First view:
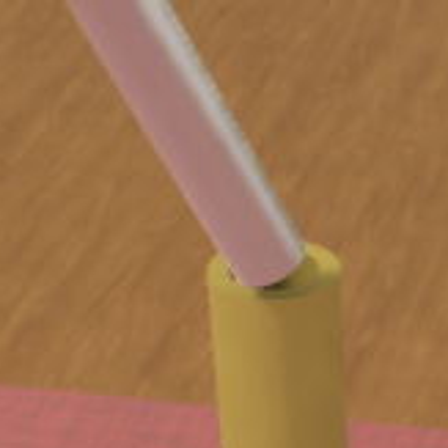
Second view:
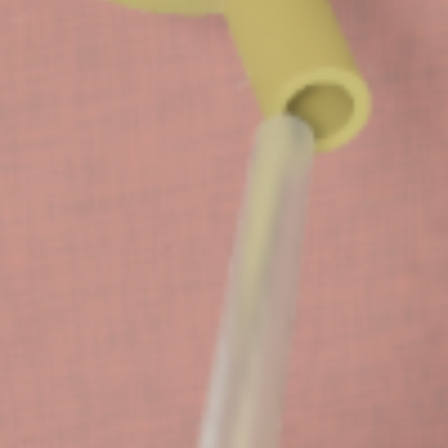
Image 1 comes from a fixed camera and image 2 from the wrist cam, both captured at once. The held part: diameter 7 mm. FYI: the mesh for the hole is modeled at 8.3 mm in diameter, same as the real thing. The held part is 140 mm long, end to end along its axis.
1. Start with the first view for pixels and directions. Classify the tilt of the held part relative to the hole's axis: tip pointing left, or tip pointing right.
Right
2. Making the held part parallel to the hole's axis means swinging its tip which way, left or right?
Left
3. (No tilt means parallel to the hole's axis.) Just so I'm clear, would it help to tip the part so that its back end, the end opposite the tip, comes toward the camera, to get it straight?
No
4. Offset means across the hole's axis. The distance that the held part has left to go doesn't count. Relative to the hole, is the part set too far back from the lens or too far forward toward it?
Too far forward toward the lens, 5.0 mm.
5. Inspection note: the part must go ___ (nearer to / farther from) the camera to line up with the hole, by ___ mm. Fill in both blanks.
Farther from, 5.0 mm
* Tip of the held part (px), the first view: (269,260)
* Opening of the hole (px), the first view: (274,268)
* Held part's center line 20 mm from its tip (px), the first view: (164,81)
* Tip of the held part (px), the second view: (284,143)
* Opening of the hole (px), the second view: (318,111)
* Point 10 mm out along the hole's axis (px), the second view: (340,165)
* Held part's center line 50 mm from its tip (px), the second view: (256,322)
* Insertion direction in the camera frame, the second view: [-0.20, -0.59, 0.79]
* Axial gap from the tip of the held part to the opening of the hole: 3.4 mm
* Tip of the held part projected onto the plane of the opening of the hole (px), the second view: (277,125)
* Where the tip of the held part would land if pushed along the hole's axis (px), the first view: (271,294)
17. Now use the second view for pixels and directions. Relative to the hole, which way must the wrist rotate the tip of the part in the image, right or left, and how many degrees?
Left, 10 degrees
